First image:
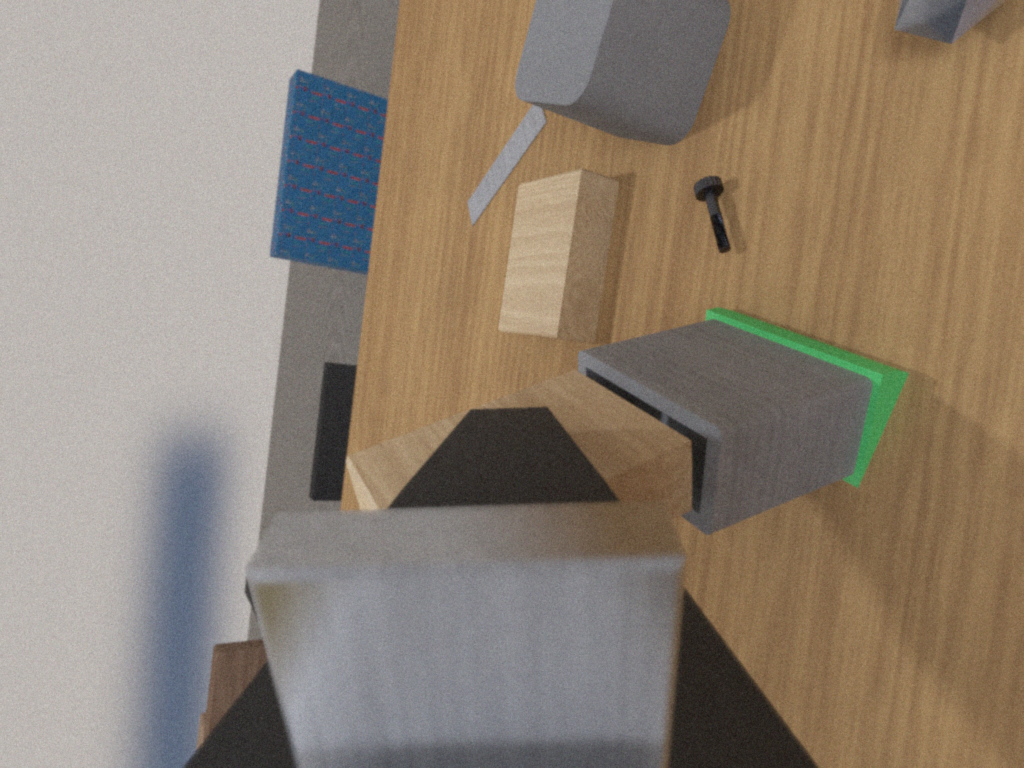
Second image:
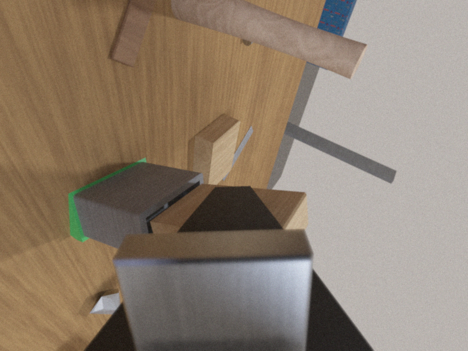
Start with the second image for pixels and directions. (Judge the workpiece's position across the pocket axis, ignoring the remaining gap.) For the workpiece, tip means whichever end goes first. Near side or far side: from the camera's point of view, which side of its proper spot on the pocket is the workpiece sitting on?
Far side

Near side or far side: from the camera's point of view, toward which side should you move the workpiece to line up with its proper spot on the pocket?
Near side

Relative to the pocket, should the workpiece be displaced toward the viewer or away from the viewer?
Toward the viewer

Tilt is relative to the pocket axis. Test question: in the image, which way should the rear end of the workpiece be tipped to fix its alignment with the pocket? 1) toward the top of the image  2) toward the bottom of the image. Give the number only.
2

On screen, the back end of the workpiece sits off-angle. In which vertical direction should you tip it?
Down

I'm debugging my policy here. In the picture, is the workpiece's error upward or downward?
Downward

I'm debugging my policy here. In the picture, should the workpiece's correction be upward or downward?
Upward

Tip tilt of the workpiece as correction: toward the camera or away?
As correction, the tip should be tilted 4° toward the camera.

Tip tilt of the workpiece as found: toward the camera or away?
As found, the tip is tilted 4° away from the camera.
